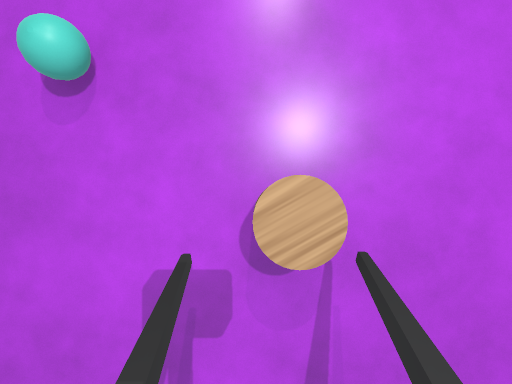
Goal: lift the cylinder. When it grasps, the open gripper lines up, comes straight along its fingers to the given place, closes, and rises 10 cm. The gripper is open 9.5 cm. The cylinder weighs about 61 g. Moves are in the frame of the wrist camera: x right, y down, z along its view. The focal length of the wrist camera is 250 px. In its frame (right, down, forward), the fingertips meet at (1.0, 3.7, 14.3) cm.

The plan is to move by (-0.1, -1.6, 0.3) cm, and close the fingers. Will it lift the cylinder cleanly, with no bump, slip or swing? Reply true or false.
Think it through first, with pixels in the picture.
Open fingertips: (191, 229) and (353, 227)
Their height above the table: 3.8 cm
Way in: clear.
The fingers overlap it by 1.6 cm from their tips.
Width at the pads: 5.0 cm
Once gripped, the pads press on it about 5° from head-on.
Weight: about 61 g
Center of mass: (293, 218)
The pads can hold that.
Answer: true
